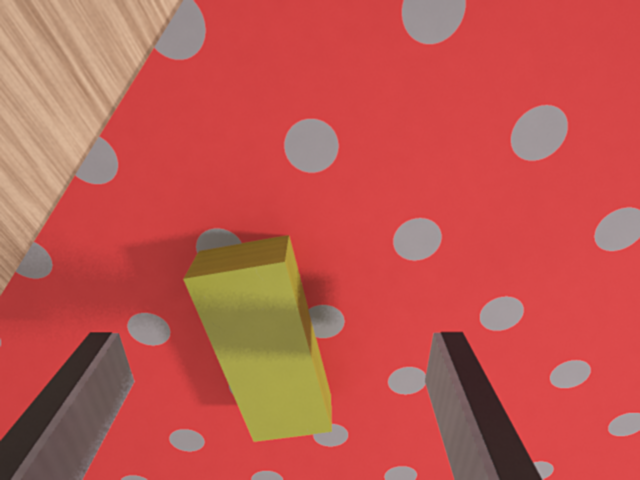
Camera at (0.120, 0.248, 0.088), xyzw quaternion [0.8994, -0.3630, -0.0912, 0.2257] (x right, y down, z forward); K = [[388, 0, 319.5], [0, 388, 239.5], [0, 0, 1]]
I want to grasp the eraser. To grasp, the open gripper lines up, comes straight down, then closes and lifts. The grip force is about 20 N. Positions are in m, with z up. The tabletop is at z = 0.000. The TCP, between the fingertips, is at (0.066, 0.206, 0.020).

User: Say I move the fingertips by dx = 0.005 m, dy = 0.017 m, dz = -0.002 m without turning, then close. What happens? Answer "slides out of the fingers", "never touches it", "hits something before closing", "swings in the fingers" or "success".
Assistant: never touches it
